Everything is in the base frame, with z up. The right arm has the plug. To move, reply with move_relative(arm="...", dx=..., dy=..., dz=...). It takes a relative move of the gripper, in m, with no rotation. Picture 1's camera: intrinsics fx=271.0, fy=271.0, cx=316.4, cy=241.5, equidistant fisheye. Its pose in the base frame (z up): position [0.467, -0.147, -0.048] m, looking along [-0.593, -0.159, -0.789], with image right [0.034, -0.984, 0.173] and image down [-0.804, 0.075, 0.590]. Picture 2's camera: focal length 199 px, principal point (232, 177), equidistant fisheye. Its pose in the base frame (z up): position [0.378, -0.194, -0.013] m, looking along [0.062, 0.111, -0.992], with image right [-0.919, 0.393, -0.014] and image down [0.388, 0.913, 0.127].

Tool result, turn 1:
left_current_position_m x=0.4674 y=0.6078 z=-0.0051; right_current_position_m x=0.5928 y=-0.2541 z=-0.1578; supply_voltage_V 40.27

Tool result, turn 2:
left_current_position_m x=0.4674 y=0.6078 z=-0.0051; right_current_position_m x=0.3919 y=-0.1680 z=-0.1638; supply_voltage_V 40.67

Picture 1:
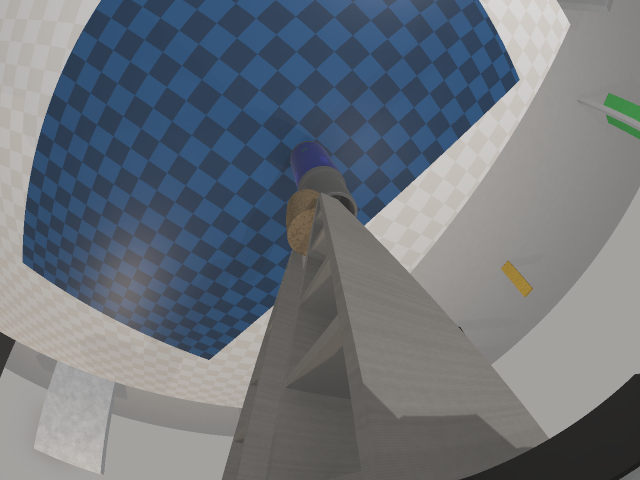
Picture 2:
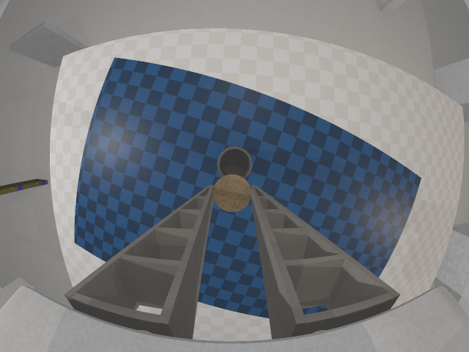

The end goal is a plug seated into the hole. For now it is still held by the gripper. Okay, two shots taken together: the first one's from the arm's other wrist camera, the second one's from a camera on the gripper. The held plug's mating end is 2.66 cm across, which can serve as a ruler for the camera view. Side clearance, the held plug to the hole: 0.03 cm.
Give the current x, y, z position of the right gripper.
x=0.3919 y=-0.1680 z=-0.1638

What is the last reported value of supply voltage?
40.67 V

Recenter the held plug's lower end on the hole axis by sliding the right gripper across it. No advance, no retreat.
move_relative(arm="right", dx=-0.0083, dy=-0.0177, dz=0.0000)
